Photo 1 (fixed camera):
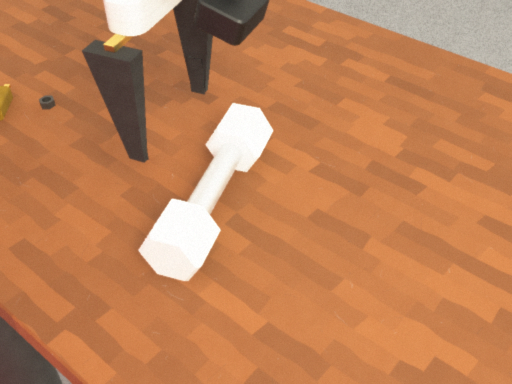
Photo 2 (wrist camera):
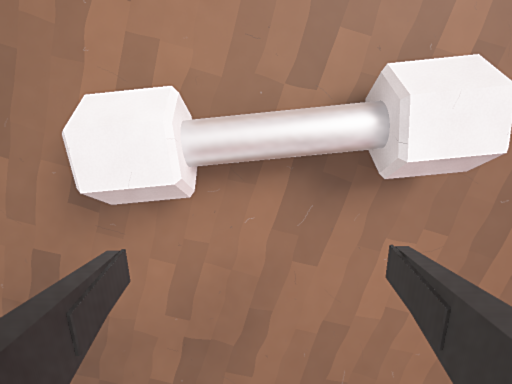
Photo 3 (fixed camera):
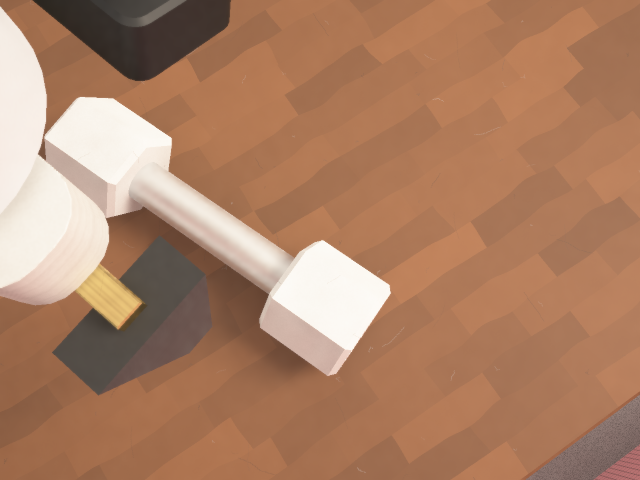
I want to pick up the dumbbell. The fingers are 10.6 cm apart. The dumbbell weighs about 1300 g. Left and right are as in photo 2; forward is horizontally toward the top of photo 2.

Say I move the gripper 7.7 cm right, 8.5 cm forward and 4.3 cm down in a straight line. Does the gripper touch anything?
Yes
